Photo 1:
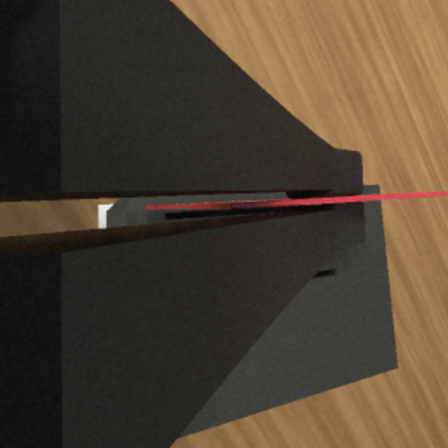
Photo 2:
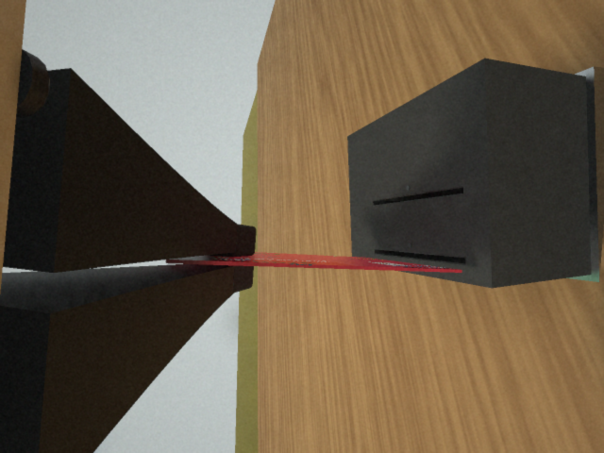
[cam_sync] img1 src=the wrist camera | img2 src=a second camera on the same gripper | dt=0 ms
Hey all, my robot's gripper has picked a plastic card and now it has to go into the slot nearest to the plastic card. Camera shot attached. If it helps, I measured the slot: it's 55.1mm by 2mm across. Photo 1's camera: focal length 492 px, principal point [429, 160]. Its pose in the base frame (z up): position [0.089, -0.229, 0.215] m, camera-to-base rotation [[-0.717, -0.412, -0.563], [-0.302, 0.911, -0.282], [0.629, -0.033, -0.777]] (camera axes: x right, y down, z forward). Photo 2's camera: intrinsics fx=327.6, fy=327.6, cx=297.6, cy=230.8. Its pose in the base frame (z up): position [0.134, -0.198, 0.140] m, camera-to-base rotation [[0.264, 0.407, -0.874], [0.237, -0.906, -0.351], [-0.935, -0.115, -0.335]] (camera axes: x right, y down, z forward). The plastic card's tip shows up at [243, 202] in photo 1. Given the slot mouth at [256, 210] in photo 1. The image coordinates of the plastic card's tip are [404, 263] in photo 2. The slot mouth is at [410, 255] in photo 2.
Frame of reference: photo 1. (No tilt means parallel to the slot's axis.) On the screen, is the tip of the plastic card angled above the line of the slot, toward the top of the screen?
Yes
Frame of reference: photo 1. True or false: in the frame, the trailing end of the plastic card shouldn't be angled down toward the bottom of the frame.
True
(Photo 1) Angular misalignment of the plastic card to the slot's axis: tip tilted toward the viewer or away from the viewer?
Away
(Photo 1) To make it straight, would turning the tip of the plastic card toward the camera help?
Yes
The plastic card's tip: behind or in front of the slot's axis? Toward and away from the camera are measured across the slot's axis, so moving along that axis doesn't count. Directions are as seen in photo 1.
In front
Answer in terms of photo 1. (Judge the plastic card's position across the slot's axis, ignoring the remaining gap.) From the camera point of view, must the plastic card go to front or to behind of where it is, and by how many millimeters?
To behind, 6.0 mm
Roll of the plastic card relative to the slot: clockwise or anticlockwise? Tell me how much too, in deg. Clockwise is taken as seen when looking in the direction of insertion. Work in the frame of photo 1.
0°
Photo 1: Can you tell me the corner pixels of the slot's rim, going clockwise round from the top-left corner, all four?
[166, 212], [329, 203], [329, 209], [166, 219]
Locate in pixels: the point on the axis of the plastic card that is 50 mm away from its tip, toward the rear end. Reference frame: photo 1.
[307, 199]
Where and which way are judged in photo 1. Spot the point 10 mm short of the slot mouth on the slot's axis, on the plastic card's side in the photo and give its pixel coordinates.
[267, 207]
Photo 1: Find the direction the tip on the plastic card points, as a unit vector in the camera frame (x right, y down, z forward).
[-0.60, 0.08, 0.80]
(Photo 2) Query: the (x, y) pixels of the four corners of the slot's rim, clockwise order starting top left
[374, 249], [463, 258], [463, 263], [374, 253]
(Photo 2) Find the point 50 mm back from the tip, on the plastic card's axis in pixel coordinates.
[282, 258]
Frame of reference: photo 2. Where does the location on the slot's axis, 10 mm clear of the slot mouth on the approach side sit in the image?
[390, 257]
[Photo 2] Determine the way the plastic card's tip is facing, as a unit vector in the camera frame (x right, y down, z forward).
[0.93, 0.07, 0.37]
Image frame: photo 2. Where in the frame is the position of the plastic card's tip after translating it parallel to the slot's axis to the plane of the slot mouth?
[422, 261]
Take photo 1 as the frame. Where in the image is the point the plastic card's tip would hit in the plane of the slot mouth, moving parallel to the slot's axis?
[235, 205]
